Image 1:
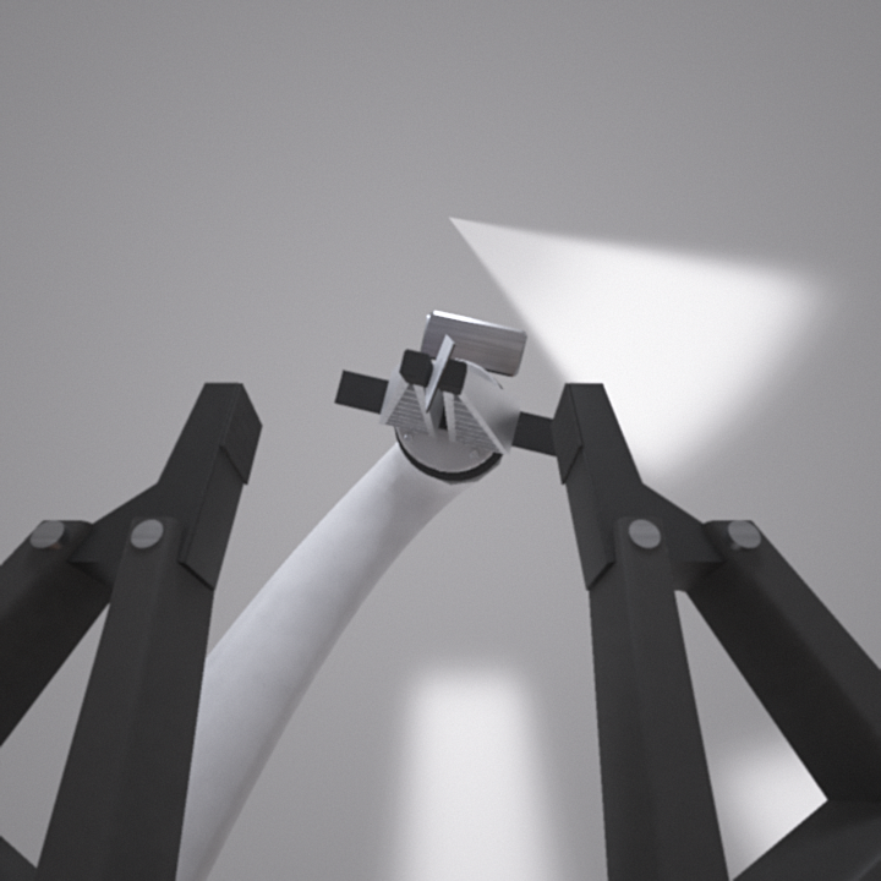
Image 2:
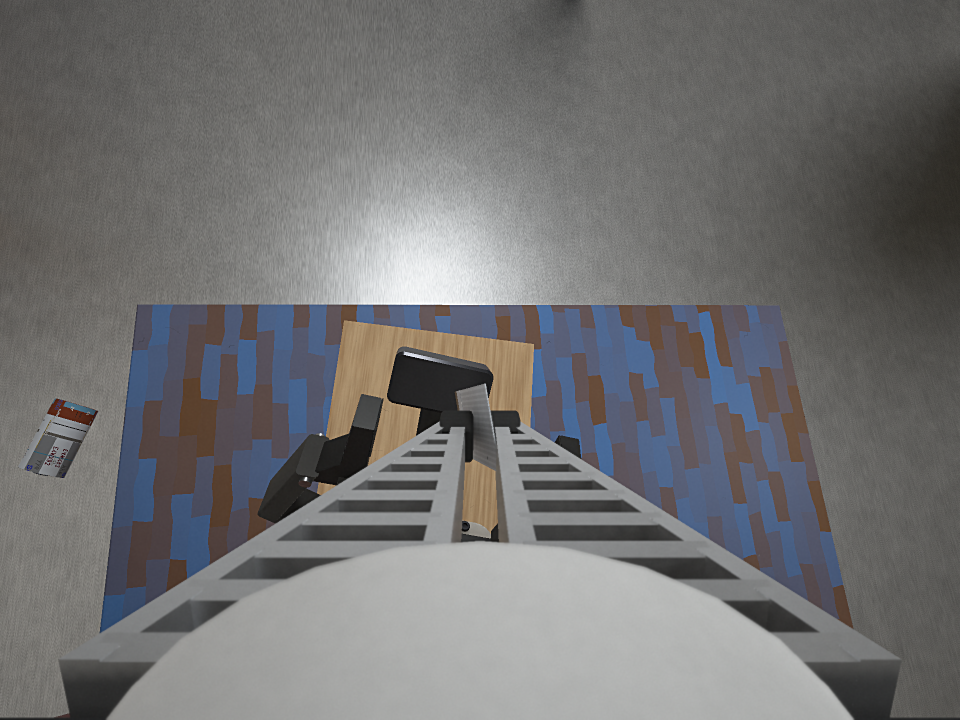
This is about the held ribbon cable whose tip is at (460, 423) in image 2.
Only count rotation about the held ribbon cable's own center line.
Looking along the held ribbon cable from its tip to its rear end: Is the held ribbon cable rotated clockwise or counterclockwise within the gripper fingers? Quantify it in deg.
clockwise, 10°
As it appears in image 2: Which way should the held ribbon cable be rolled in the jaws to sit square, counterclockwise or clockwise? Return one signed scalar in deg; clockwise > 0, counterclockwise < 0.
+10
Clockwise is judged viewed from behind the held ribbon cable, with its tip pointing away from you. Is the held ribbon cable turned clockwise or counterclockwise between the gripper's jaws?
counterclockwise
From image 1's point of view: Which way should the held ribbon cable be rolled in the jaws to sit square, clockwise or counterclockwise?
counterclockwise
